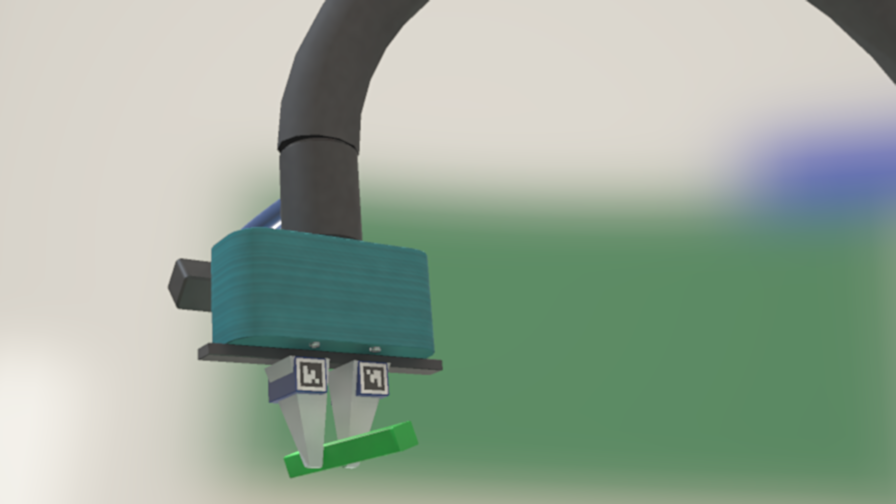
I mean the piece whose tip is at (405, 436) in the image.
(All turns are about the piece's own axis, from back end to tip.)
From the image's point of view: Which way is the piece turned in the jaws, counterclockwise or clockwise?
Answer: counterclockwise
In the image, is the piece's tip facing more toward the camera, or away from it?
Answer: toward
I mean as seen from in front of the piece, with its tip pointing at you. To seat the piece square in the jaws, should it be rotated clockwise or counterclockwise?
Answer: clockwise
